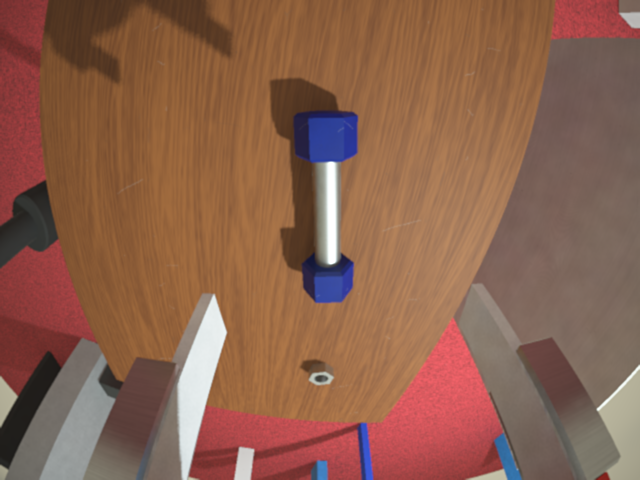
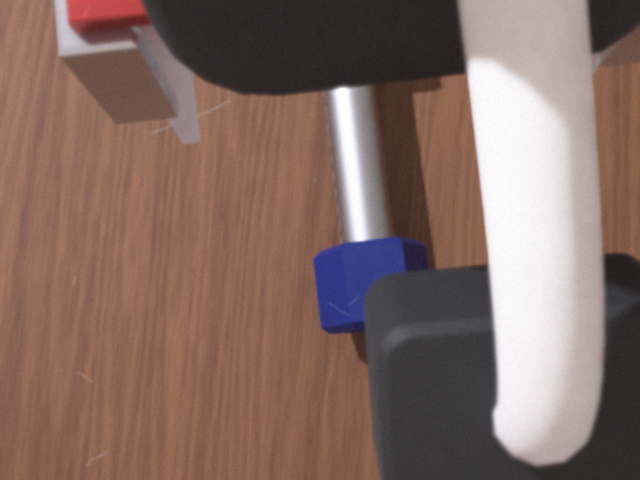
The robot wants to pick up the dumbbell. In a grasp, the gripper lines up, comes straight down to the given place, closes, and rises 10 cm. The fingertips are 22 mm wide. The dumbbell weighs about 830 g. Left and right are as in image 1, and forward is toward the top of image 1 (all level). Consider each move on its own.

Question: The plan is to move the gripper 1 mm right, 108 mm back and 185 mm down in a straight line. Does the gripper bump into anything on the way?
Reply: Yes

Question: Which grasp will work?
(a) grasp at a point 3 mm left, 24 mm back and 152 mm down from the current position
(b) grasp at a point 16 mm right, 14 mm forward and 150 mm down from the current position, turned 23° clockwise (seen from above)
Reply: (a)

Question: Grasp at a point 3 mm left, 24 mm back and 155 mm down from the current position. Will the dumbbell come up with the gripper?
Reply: Yes.

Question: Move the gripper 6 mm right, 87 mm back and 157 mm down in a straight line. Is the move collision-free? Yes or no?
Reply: Yes

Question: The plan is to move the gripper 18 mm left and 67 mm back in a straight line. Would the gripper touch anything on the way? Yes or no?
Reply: No
